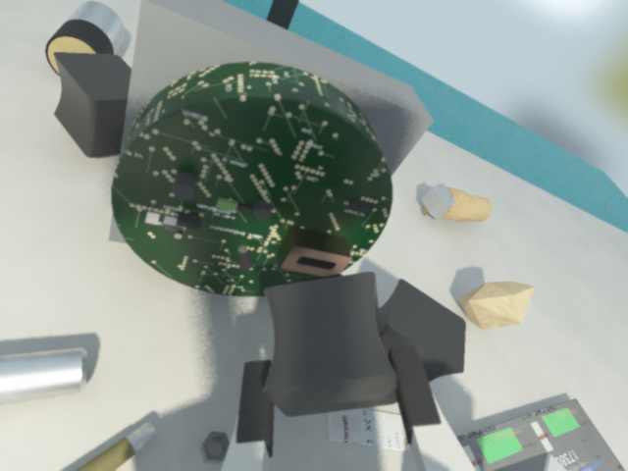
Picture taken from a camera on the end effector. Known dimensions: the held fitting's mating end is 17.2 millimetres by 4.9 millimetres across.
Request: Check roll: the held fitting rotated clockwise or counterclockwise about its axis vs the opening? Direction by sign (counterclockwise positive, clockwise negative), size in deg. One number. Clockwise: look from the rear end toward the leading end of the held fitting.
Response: 36.3

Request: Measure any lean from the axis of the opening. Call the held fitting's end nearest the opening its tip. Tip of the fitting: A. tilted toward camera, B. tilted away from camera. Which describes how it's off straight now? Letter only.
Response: A

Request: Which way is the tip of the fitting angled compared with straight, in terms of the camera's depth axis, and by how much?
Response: Toward the camera, 2.6°

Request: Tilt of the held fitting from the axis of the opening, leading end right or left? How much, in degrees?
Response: right, 3.7°

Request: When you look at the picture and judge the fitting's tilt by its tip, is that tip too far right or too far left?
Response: The tip is too far right.

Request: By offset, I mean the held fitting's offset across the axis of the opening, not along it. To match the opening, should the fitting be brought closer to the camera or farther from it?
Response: Farther

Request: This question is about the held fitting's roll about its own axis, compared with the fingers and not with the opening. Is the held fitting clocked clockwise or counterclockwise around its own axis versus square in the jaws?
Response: counterclockwise

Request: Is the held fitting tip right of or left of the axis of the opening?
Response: right

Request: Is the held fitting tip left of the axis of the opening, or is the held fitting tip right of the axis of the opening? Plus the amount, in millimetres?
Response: right, 1.3 mm
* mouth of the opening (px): [316, 263]
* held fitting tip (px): [322, 279]
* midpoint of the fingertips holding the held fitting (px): [330, 362]
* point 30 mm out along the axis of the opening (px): [327, 326]
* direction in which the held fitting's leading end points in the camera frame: [-0.07, -0.78, 0.63]

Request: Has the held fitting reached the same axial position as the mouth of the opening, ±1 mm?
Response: no
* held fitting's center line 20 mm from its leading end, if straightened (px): [330, 324]
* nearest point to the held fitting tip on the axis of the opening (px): [320, 285]
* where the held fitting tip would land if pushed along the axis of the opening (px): [318, 257]
